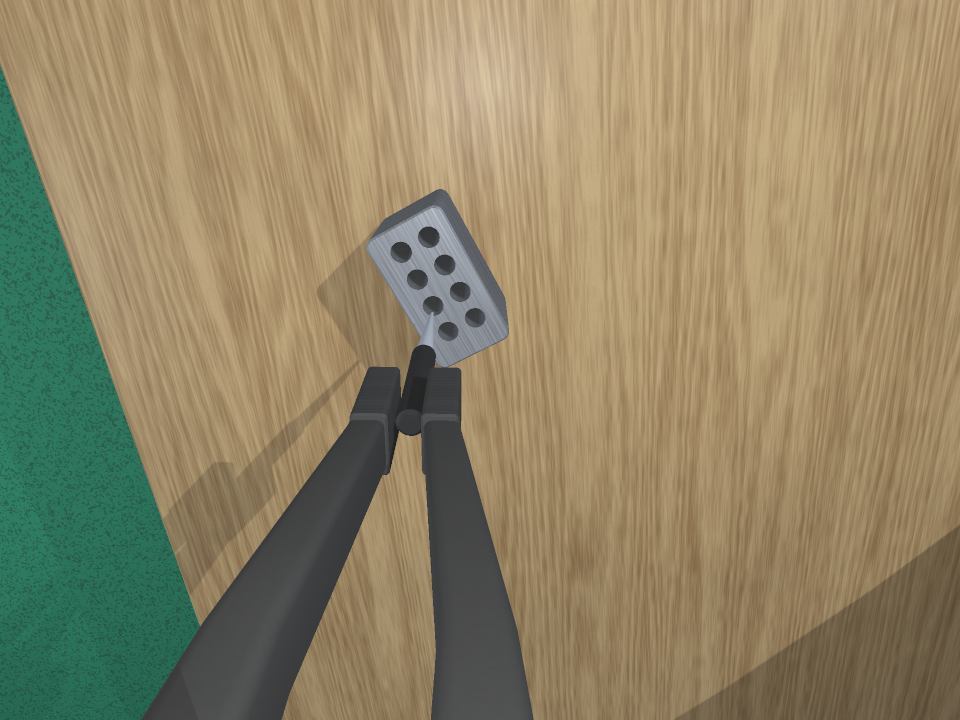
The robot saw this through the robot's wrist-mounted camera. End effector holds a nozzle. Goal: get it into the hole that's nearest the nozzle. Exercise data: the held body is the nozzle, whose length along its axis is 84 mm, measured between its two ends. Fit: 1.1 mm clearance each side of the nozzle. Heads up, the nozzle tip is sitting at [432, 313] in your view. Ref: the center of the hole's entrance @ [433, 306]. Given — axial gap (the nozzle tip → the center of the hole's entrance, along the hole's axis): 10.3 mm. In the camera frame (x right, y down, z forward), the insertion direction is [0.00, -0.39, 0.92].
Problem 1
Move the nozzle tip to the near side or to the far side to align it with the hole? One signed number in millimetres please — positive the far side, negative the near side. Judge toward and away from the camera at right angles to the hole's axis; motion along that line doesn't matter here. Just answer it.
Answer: +1
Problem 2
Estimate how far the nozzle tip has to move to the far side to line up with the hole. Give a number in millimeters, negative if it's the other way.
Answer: +1
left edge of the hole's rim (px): [422, 303]
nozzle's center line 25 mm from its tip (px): [427, 338]
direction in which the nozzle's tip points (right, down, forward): [0.00, -0.39, 0.92]
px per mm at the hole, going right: 2.6
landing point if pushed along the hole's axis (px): [433, 304]
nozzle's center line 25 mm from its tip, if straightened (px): [426, 338]
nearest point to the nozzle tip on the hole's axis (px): [431, 314]
